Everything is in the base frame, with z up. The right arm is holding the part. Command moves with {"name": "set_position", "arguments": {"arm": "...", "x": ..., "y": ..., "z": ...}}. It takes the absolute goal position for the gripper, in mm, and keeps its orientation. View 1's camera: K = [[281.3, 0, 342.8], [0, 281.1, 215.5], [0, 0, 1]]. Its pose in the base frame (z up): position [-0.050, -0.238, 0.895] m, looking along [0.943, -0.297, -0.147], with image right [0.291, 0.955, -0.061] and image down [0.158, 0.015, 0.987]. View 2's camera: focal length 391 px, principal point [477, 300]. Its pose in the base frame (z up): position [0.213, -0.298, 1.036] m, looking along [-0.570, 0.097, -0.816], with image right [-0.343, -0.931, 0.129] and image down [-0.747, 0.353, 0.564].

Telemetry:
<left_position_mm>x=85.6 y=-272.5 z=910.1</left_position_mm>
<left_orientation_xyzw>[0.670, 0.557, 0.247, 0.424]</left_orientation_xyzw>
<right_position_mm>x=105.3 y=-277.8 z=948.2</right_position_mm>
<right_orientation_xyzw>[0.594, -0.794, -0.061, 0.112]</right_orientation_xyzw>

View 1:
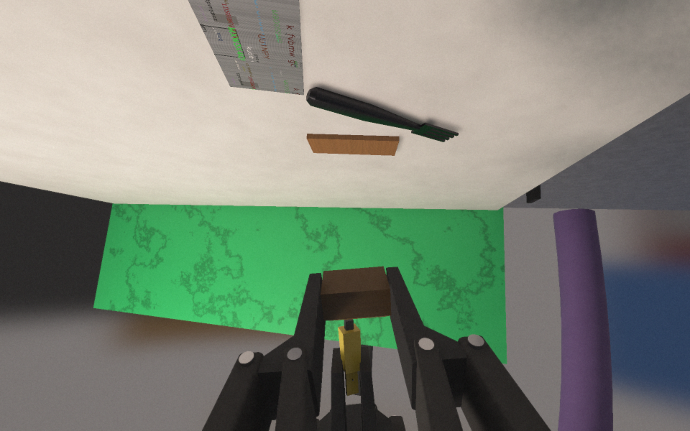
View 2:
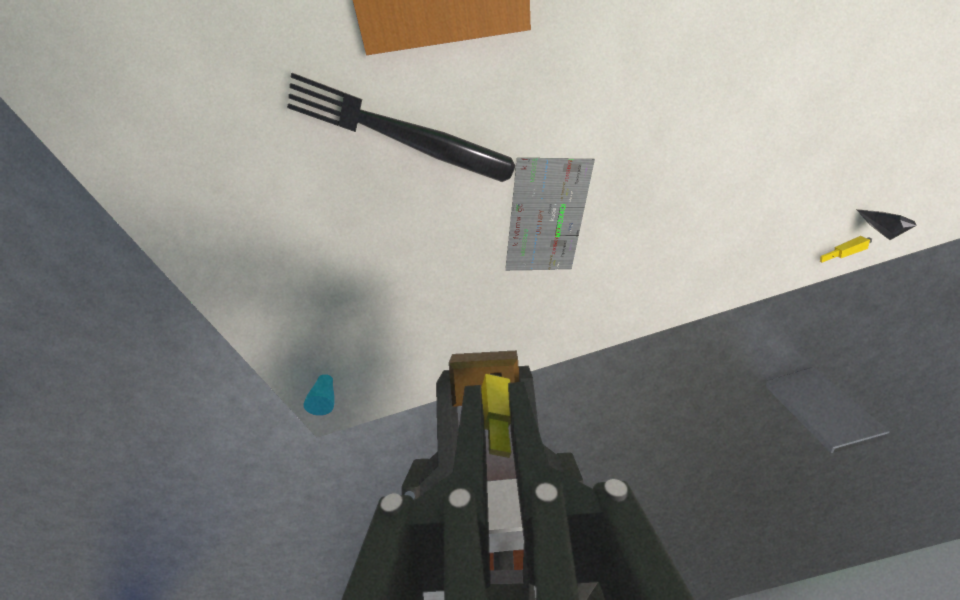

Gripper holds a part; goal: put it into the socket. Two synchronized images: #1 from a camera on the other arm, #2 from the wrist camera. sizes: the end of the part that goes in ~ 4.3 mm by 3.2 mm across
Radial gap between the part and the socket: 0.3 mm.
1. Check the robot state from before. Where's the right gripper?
x=105.3 y=-277.8 z=948.2
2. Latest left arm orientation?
[0.670, 0.557, 0.247, 0.424]
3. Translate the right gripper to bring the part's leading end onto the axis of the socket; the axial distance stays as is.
{"name": "set_position", "arguments": {"arm": "right", "x": 102.2, "y": -277.0, "z": 949.9}}
